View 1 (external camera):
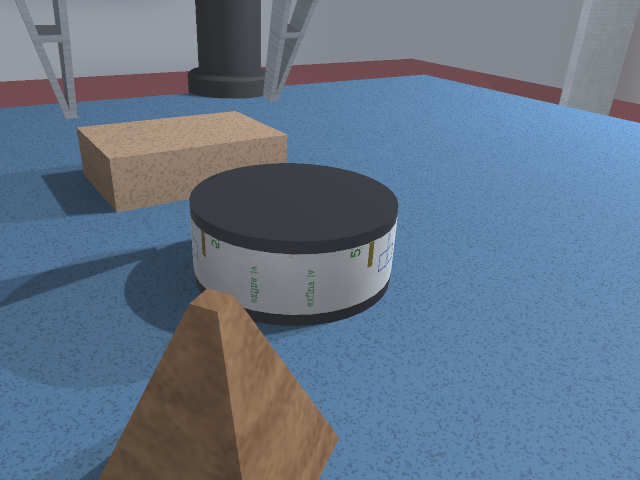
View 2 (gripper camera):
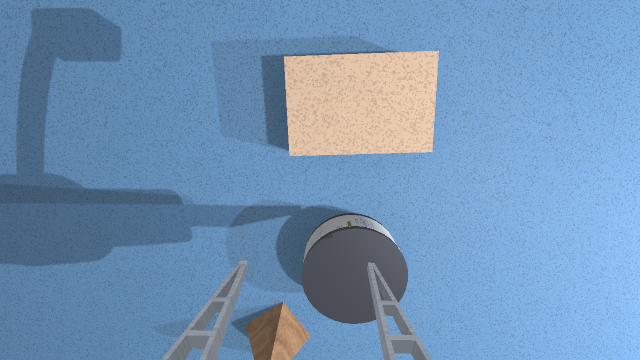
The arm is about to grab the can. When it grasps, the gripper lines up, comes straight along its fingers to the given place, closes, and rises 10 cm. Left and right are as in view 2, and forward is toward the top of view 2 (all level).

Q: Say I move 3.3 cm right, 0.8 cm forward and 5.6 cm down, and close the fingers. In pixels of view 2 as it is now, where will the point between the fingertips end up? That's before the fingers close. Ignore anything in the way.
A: (350, 221)

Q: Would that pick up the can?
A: No.

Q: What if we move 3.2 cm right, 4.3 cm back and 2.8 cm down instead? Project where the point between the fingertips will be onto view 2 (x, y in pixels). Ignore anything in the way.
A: (350, 295)

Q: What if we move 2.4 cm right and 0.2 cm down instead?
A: (344, 264)

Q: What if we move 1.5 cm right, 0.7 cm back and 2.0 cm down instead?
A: (330, 259)

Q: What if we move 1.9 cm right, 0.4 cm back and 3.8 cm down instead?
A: (334, 244)
